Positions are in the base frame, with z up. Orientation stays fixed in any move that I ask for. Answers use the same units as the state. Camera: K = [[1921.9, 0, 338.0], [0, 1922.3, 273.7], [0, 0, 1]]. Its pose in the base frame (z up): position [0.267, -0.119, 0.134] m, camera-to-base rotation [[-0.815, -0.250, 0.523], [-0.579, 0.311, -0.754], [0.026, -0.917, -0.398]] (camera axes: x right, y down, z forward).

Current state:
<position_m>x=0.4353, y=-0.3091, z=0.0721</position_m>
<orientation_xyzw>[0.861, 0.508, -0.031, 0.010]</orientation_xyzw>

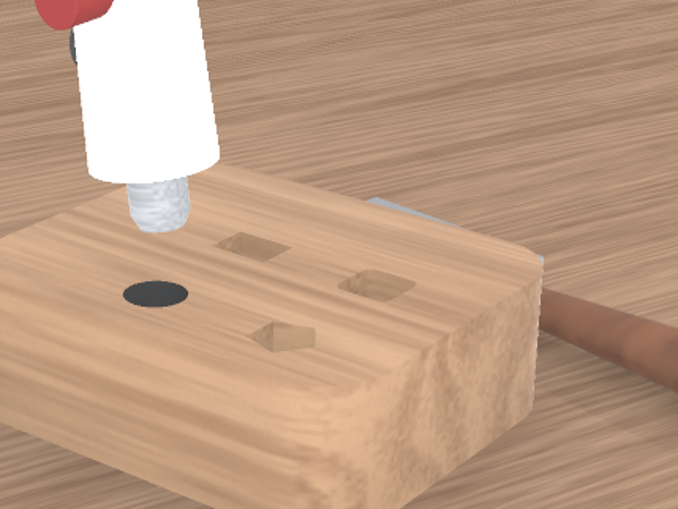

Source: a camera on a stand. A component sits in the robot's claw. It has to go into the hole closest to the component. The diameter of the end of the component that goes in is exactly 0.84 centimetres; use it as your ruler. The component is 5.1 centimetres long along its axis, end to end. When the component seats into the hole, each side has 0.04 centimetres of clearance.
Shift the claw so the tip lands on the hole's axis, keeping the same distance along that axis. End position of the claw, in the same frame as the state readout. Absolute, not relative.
x=0.4359, y=-0.3082, z=0.0721
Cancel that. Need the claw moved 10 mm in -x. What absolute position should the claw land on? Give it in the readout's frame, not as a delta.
x=0.4253, y=-0.3091, z=0.0721
